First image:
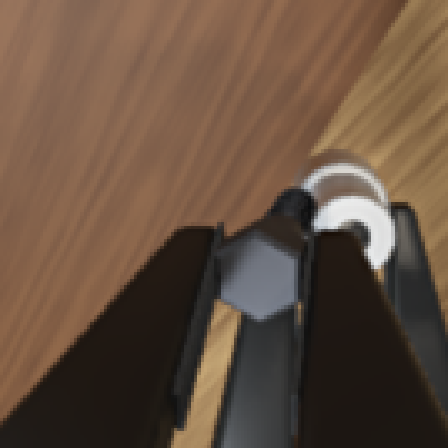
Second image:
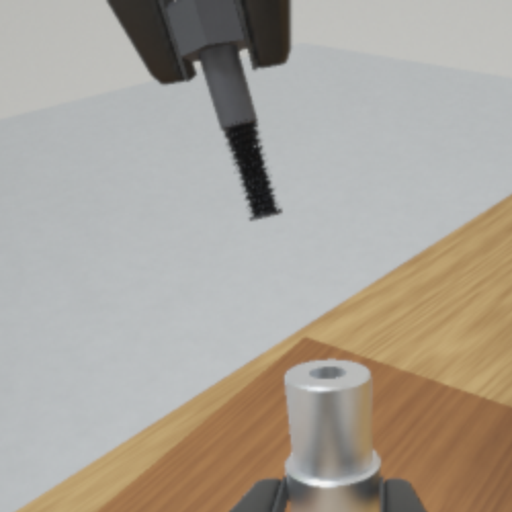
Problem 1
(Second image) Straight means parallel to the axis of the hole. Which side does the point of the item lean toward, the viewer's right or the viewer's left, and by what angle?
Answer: The viewer's right, 12°

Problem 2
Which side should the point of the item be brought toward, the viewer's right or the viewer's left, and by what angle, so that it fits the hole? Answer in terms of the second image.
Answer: The viewer's left, 12°

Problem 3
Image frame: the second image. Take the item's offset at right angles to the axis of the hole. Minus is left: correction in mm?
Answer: 7.9 mm

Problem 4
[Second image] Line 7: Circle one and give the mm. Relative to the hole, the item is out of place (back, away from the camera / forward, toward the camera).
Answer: Back, away from the camera, 13.6 mm

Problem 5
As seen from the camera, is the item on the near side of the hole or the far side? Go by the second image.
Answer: far
